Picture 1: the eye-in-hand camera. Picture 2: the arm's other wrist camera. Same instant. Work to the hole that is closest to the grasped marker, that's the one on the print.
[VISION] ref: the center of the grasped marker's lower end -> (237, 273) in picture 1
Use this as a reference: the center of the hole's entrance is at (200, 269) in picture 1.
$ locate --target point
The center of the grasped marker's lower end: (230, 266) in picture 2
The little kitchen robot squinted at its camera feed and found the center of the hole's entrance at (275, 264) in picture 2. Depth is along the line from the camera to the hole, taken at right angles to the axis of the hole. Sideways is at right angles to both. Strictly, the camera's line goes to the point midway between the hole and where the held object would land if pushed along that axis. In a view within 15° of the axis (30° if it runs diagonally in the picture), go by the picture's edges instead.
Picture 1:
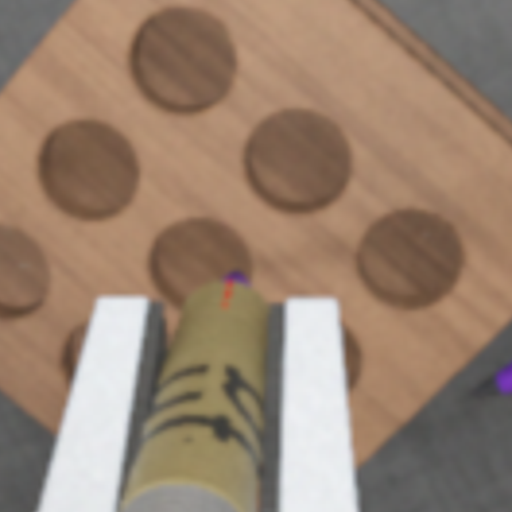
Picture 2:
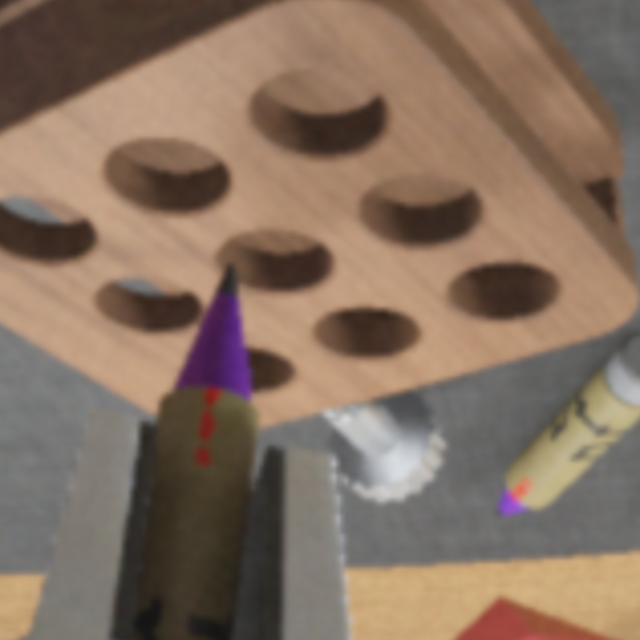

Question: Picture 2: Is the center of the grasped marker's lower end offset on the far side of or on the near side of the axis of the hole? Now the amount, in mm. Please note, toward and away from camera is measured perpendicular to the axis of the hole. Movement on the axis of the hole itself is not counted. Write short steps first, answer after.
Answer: Picture 2: leading end at (230, 266), hole at (275, 264)
Picture 1: leading end at (237, 273), hole at (200, 269)
Let g be the gap along the axis, d the offset away from picture 2's camera, and s the offset to the right in picture 2
s ≈ -6.0 mm
In picture 2 it looks 0.7 mm out along the axis: 0.84 g + 0.53 d + 0.01 s = 0.7
In picture 1 it looks -1.9 mm out along the axis: 0.36 g - 0.78 d + 0.51 s = -1.9
Solving: g = 1.4 mm, d = -0.8 mm
Final answer: near side, 0.8 mm
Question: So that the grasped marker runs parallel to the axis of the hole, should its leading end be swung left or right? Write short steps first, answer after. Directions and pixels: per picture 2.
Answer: Leading end at (230, 266)
50 mm back along its center line: (178, 623)
If it were straight, that would be at (200, 626)
The difference has a component of 21.5 px left
At about 8.53 px/mm, that's 21.5 / 8.53 = 2.5 mm
Its back end leans asin(2.5 / 50) = 3° that way, so its leading end points right
Final answer: left
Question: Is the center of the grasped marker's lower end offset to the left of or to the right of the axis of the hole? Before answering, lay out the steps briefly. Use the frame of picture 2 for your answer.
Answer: Leading end at (230, 266), hole at (275, 264)
Gap along the axis ≈ 1.4 mm
Pushed straight in, it lands at (231, 257)
Its miss has a component of 44.0 px left
Scale that way ≈ 7.36 px/mm
Offset = 44.0 / 7.36 = 6.0 mm
Final answer: left
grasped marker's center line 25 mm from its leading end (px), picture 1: (225, 334)
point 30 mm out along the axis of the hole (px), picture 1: (166, 344)
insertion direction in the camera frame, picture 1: [0.05, -0.21, 0.98]
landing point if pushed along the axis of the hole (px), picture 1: (238, 270)
